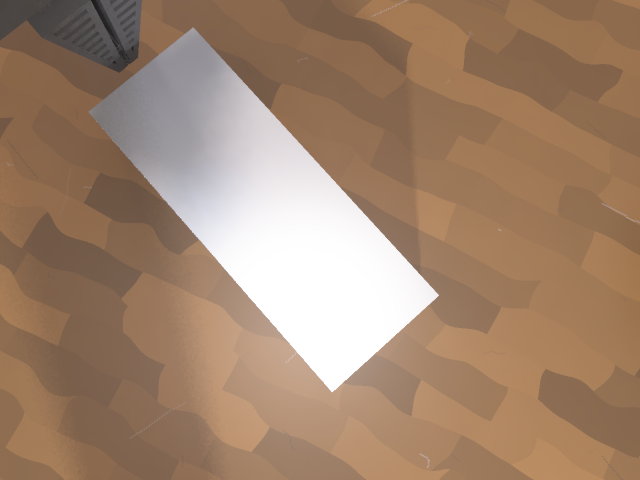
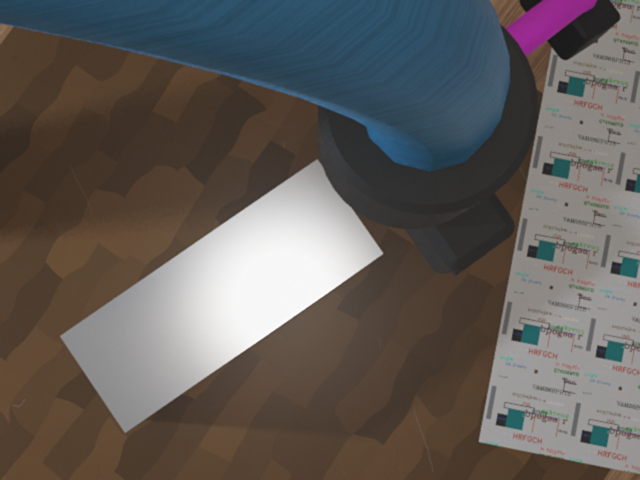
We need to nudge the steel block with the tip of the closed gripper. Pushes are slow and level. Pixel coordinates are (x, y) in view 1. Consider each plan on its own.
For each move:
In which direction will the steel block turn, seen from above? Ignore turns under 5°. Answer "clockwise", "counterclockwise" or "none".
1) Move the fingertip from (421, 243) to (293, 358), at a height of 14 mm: clockwise
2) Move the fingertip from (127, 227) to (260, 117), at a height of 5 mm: clockwise
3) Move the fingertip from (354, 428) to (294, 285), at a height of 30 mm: none
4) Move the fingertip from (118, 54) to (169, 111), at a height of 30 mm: none
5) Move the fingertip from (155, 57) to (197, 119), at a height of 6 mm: none
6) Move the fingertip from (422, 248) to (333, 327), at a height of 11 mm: clockwise
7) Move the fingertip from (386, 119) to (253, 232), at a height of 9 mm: none
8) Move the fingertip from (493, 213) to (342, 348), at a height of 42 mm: clockwise
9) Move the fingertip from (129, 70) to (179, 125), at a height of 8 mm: none
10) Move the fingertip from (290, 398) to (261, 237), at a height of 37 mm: counterclockwise
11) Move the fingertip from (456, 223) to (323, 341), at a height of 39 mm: clockwise
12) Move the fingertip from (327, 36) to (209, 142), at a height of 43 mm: counterclockwise
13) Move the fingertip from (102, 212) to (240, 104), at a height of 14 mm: clockwise
